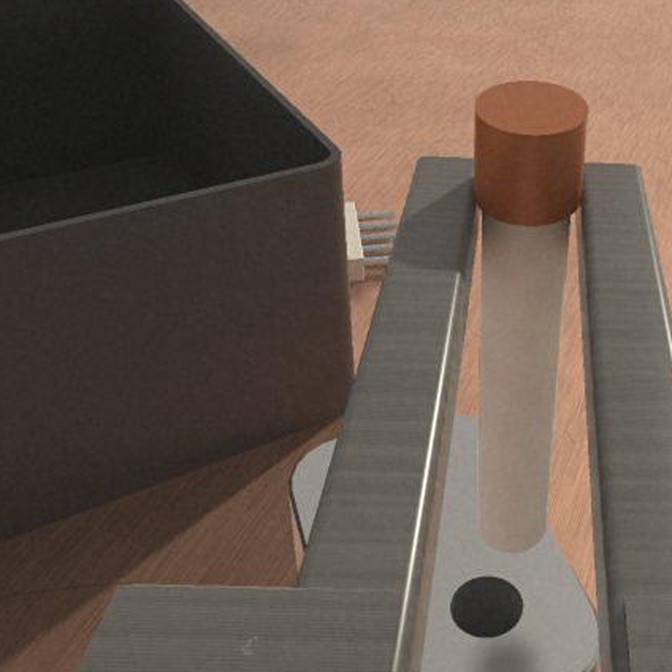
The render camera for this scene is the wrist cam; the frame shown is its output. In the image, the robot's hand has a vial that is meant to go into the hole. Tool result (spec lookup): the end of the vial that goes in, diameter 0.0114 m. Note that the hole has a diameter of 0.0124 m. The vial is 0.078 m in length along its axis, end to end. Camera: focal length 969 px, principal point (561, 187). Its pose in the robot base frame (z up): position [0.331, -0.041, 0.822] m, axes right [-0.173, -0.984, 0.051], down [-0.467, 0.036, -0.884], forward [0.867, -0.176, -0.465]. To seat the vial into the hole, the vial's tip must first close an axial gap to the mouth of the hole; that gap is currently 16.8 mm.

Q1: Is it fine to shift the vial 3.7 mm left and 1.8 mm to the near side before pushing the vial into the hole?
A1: No. Tilt the vial's upper end 5.2 degrees to the far side, pivoting on its tip. Then make that move, and push it straight in.
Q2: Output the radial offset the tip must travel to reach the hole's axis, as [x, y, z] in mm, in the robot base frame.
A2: [-1.3, 4.0, 0.0]
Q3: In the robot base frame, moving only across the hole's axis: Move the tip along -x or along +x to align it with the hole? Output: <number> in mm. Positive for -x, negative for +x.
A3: 1.3
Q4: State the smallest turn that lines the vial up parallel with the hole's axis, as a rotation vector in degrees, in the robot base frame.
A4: [0, 5, 0]
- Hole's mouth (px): (486, 606)
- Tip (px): (511, 526)
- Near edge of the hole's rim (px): (485, 638)
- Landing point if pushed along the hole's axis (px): (509, 597)
